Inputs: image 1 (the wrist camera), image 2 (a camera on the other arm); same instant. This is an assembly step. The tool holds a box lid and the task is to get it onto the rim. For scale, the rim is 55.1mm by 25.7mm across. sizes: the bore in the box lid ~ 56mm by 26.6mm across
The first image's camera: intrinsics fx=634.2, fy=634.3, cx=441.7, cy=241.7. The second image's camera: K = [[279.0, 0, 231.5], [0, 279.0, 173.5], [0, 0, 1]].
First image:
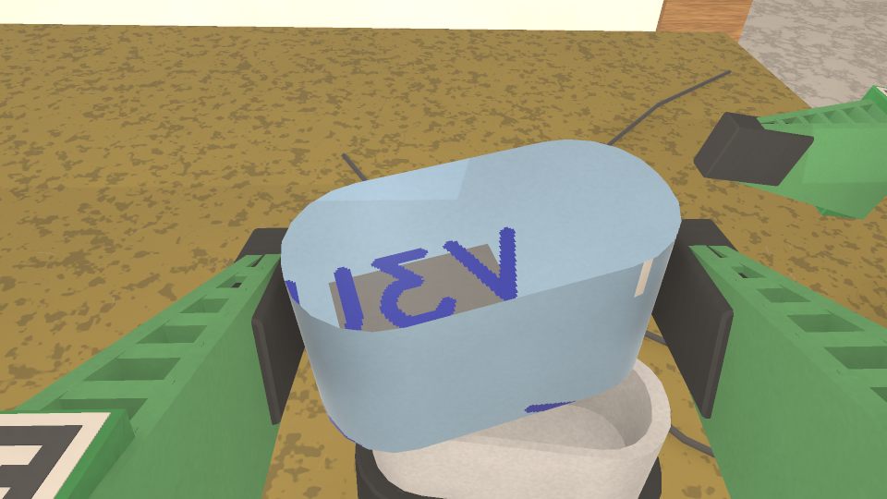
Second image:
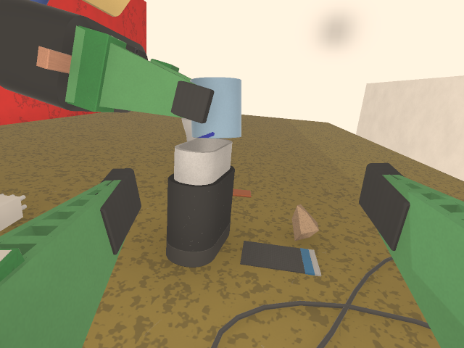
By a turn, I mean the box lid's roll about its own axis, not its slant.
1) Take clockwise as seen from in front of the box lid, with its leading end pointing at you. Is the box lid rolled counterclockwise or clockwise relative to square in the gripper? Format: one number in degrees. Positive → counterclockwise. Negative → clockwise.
-17
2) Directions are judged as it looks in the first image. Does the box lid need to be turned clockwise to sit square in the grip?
Yes
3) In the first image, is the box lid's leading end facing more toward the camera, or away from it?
Away
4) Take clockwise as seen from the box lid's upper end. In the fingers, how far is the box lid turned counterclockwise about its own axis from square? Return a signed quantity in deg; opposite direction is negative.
17
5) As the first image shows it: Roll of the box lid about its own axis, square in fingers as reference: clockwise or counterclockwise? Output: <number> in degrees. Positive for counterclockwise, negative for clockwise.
17
